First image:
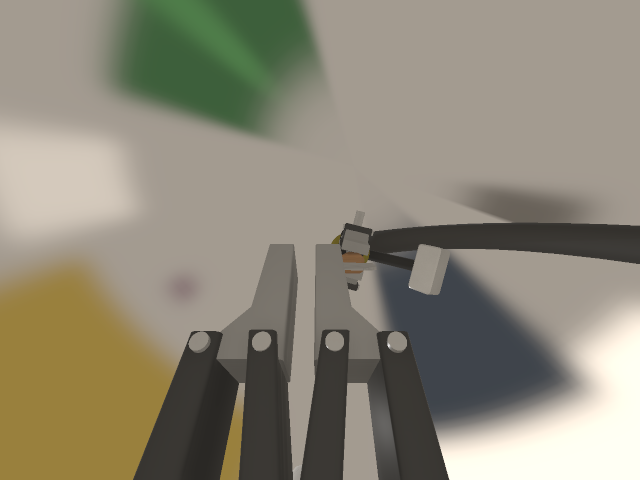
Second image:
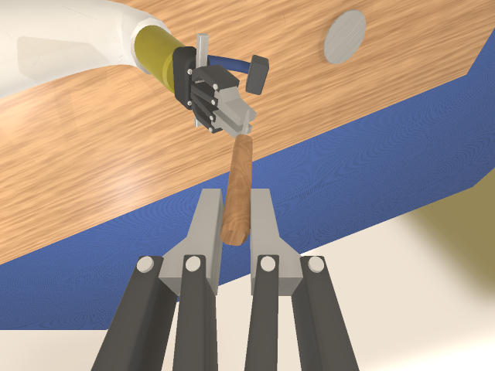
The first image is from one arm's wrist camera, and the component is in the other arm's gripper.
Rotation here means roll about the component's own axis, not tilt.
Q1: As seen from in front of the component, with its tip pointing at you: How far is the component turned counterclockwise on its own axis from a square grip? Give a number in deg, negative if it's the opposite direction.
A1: +14
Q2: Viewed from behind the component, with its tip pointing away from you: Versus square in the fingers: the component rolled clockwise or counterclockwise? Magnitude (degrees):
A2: 14° clockwise
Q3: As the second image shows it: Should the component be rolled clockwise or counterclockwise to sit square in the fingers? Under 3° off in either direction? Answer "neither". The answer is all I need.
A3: counterclockwise
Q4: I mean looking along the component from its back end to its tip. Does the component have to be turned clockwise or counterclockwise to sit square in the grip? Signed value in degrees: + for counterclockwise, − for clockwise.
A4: +14
